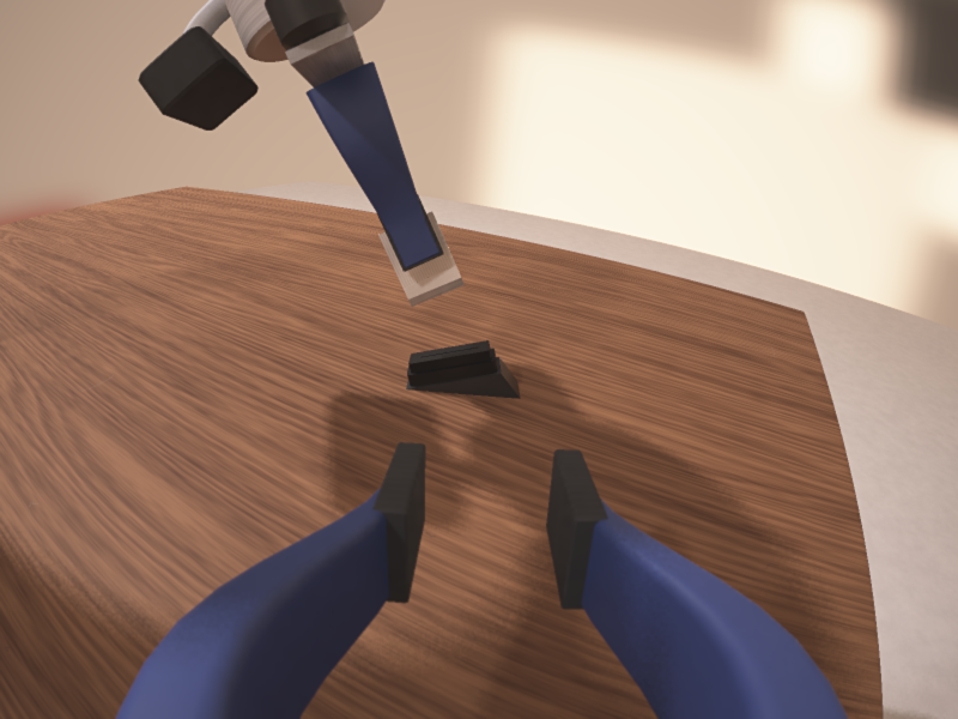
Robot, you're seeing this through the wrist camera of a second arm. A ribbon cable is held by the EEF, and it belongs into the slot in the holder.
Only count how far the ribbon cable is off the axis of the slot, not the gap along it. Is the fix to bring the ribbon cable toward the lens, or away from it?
Toward the lens, 6.3 mm.

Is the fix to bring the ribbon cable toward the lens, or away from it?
Toward the lens, 6.3 mm.

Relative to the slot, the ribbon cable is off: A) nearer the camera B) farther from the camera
B

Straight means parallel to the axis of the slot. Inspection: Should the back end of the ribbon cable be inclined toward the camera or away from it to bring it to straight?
The back end should be inclined 5° toward the camera.

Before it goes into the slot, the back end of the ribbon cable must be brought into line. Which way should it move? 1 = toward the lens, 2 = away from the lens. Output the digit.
1

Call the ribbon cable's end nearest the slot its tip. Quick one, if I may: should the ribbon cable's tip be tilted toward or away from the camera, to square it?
Away

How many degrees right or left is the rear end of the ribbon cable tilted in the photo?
12° left.

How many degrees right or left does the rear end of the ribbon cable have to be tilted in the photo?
12° right.

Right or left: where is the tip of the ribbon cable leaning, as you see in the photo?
right
